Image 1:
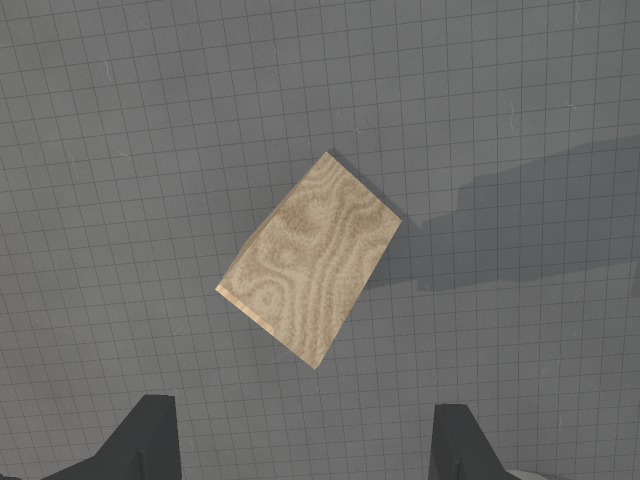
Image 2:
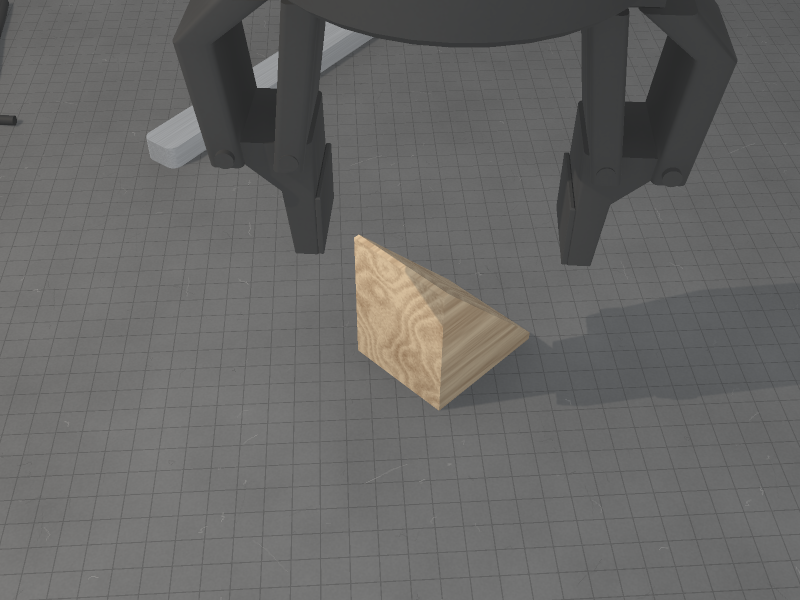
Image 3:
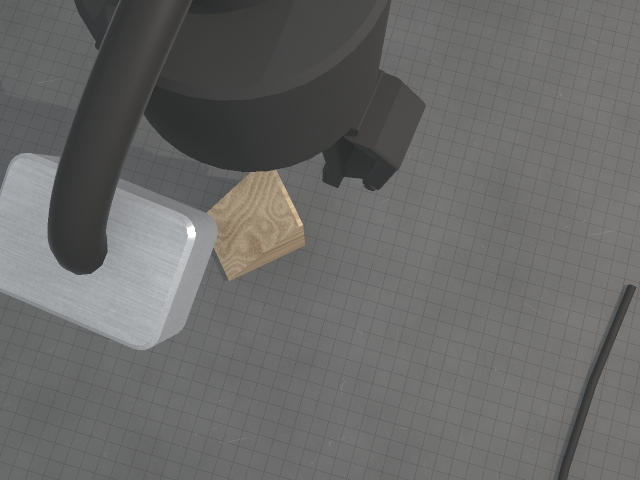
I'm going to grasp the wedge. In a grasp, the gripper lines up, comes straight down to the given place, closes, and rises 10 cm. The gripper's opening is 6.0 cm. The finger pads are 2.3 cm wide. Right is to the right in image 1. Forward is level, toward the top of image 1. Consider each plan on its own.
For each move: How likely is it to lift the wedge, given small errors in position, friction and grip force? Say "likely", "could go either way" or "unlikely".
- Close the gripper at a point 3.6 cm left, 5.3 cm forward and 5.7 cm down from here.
unlikely
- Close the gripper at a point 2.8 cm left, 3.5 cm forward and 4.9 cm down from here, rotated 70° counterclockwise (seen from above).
could go either way
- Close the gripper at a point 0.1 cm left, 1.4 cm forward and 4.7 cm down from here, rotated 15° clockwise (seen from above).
likely
